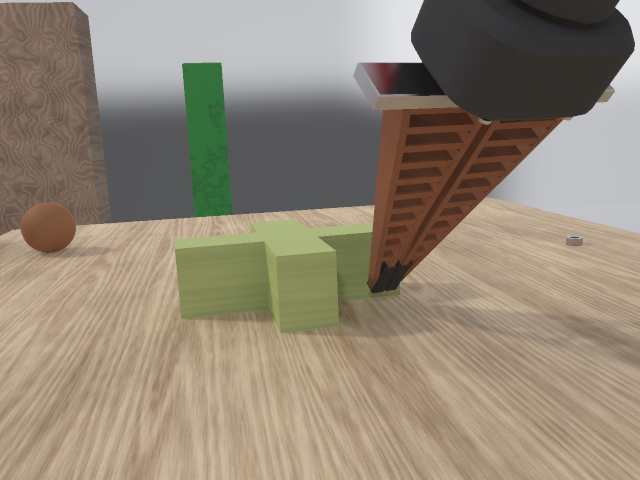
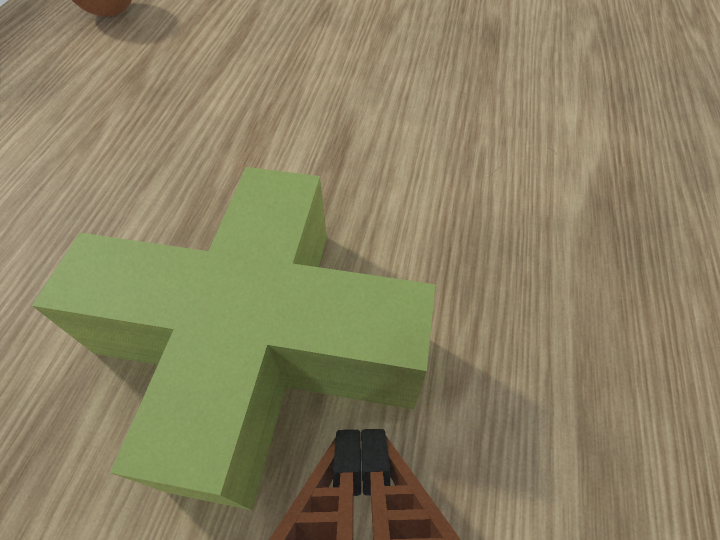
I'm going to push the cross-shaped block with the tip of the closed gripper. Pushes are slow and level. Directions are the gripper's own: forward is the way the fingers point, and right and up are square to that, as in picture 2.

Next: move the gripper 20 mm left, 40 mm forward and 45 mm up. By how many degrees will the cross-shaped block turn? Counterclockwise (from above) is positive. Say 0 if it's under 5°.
26
